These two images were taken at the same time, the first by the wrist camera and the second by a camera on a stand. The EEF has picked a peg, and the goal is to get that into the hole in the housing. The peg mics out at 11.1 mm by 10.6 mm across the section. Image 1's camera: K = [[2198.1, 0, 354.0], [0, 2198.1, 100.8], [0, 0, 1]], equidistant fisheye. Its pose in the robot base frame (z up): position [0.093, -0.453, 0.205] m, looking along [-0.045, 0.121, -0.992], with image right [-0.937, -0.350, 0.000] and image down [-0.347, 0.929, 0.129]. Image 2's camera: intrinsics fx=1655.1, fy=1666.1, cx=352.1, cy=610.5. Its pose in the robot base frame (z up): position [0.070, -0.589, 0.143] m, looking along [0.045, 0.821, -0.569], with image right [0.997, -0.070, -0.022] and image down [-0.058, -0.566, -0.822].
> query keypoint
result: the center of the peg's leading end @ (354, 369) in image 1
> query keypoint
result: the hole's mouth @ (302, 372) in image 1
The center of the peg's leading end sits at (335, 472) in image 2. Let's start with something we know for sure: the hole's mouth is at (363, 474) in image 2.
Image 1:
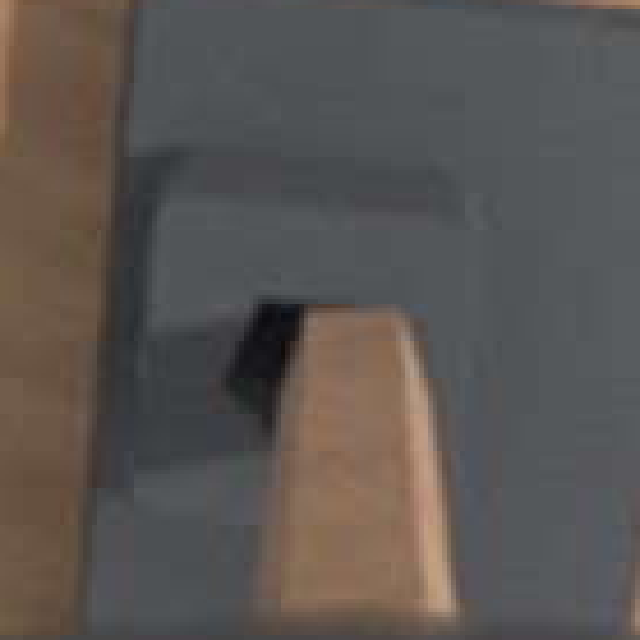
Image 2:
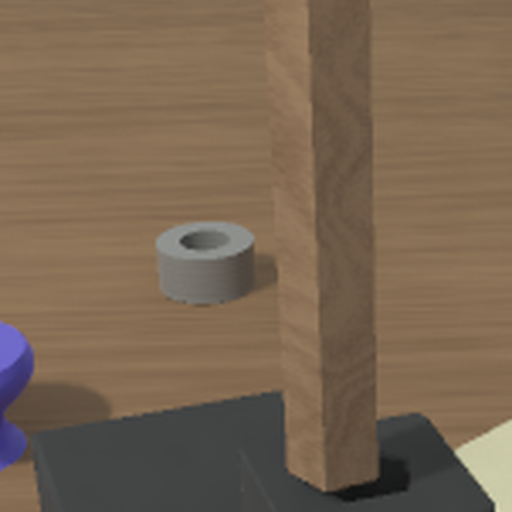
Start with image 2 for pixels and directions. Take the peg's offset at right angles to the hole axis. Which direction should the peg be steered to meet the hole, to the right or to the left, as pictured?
It should be steered to the right.
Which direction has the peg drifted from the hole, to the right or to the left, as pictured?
It has drifted to the left.
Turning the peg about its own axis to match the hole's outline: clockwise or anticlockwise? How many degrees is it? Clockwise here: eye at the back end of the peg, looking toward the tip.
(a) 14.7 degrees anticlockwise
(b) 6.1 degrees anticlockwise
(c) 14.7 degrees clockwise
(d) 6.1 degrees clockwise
d
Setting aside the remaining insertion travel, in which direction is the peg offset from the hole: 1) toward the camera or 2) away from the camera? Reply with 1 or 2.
1
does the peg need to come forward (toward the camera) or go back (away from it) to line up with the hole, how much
back, 2.3 mm
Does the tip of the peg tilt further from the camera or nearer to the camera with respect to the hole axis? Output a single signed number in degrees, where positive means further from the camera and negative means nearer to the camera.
0.0
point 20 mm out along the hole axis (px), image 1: (296, 445)
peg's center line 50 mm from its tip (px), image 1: (354, 595)
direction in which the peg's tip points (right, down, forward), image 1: [0.00, -0.13, 0.99]
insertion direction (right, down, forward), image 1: [0.00, -0.13, 0.99]
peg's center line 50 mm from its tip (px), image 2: (322, 54)
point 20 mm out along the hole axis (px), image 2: (359, 324)
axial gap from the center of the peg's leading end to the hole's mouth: 1.7 mm
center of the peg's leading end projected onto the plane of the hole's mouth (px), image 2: (336, 484)
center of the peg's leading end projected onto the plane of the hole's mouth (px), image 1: (354, 363)
